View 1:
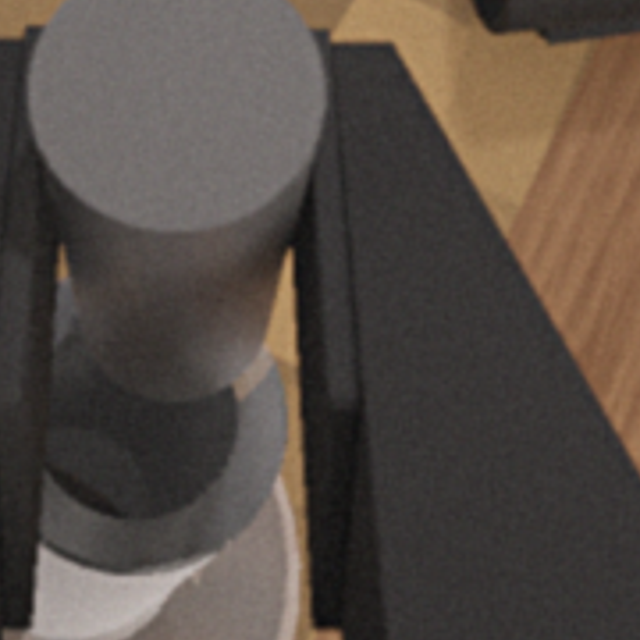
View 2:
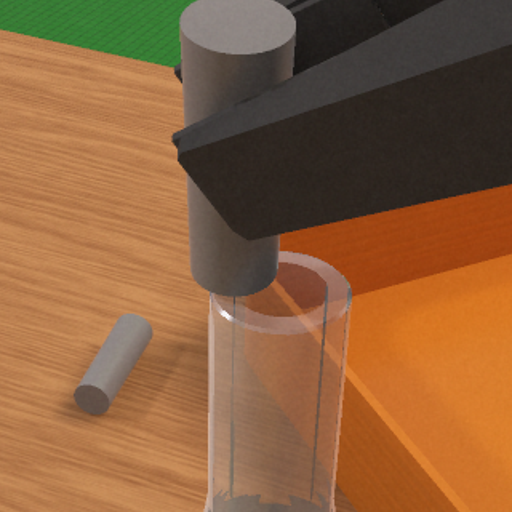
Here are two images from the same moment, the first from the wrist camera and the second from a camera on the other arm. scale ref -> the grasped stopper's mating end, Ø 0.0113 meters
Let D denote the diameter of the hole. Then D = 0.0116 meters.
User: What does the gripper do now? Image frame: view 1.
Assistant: Tilt the grasped stopper's top 8.6 deg to the right, pivoting on its bottom. Shift the grasped stopper 1.9 mm to the left and 5.7 mm toward the bottom of the picture. Then guide it straight in.
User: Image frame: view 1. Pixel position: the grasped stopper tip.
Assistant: (175, 306)
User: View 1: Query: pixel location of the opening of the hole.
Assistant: (134, 414)
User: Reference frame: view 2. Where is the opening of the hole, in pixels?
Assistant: (281, 288)
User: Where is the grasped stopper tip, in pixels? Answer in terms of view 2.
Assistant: (234, 266)
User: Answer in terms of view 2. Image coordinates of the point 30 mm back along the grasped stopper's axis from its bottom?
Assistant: (237, 58)
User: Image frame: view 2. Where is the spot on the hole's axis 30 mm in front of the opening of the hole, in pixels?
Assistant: (292, 63)
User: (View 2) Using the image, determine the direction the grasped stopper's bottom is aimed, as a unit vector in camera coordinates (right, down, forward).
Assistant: [-0.08, 0.74, 0.67]
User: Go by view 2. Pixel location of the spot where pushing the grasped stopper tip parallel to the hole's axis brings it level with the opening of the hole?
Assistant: (233, 279)
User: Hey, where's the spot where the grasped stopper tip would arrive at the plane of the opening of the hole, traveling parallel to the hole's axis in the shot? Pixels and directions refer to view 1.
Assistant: (169, 314)
